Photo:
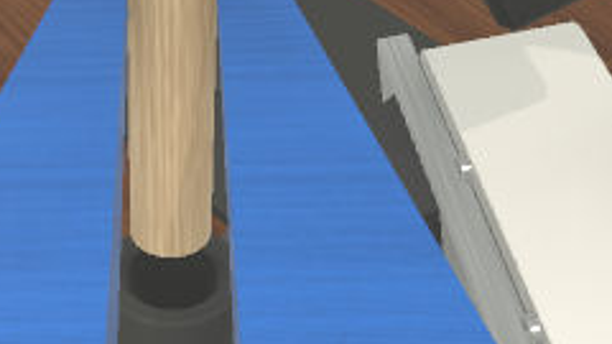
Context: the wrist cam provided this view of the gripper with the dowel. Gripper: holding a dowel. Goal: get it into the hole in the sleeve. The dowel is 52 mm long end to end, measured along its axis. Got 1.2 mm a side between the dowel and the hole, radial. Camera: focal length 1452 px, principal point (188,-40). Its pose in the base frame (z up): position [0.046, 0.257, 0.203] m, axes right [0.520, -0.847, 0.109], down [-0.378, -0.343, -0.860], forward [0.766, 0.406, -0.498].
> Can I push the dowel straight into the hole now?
Yes. It's lined up and straight, so slide it straight in.
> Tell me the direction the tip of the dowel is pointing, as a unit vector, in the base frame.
[0.05, -0.08, -1.00]
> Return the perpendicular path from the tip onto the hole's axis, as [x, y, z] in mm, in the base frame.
[0.0, -0.3, 0.0]
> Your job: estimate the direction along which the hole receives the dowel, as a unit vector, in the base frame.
[0.06, -0.08, -1.00]
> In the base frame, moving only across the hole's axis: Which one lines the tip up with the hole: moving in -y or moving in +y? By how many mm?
0 mm
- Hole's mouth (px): (172,271)
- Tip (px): (170,230)
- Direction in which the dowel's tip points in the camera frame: [-0.01, 0.86, 0.50]
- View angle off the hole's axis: 47.2°
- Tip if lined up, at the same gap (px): (172,230)
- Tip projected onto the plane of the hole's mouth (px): (170,270)
